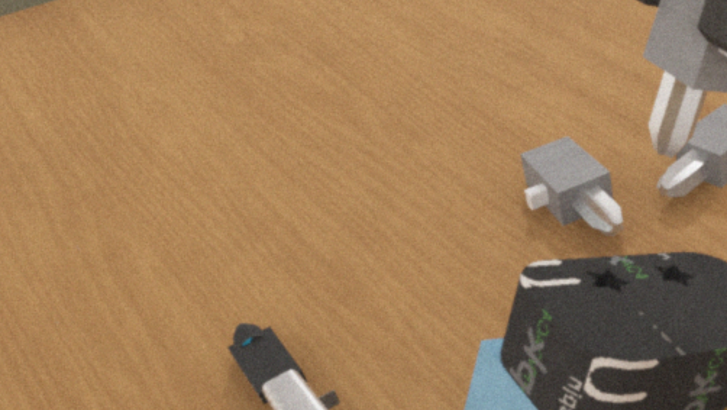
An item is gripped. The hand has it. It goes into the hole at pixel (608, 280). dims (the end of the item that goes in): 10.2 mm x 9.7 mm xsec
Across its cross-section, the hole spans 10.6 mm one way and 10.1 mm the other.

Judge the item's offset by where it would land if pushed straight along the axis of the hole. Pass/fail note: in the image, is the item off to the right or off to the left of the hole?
Off to the right
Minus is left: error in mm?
3.5 mm
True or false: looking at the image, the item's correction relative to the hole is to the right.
False
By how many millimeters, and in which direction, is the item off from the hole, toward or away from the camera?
10.0 mm away from the camera
